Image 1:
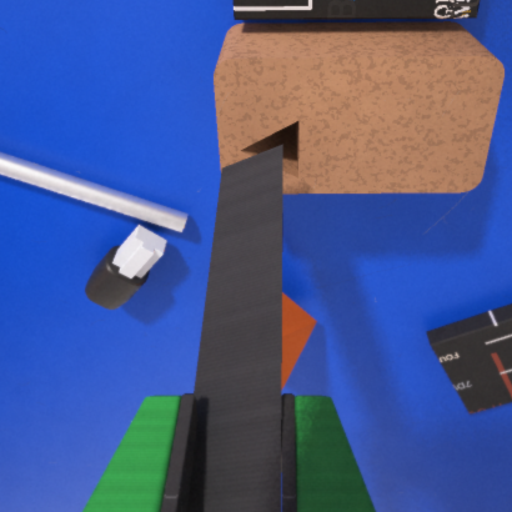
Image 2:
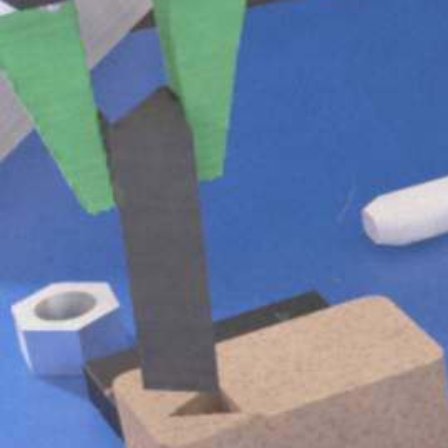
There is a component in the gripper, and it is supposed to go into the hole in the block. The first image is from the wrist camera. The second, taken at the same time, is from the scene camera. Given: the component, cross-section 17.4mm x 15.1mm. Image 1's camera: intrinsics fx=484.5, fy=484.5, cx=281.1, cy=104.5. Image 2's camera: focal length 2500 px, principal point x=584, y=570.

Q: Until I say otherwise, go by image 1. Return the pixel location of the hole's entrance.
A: x=279, y=150
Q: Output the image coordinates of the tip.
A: x=262, y=168
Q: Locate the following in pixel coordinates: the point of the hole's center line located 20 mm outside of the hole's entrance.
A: x=278, y=197
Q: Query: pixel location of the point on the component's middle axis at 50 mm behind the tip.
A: x=252, y=394
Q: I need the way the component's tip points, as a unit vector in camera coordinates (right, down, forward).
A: [0.01, -0.68, 0.74]
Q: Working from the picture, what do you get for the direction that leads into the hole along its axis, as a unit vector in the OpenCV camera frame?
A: [0.00, -0.45, 0.89]
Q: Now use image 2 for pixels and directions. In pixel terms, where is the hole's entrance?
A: x=208, y=403
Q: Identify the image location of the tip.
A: x=185, y=376
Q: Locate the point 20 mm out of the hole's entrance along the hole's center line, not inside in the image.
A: x=193, y=326
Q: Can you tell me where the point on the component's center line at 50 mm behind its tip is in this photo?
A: x=164, y=204
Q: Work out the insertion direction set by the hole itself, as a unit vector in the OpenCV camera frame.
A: [0.09, 0.83, 0.56]
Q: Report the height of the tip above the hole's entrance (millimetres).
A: 8 mm
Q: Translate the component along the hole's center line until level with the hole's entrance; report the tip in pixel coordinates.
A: x=191, y=408
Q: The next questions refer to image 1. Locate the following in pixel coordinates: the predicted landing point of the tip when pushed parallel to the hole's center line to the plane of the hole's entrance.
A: x=263, y=149
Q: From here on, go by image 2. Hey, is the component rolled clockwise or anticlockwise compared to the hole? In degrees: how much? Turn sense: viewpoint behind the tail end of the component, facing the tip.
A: Clockwise, 1 degree
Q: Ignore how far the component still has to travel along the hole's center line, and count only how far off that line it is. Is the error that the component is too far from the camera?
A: No
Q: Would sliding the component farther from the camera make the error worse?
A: No
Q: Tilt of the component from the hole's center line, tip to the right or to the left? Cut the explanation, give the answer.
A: Left
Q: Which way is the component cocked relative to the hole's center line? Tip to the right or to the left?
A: Left
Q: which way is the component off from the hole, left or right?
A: left
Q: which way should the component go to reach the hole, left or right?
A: right
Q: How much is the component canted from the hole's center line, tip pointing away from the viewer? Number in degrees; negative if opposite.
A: 15
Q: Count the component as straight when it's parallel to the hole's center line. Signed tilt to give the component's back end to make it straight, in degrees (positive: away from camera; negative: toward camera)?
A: +15°
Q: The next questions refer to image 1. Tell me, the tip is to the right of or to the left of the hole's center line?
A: Left
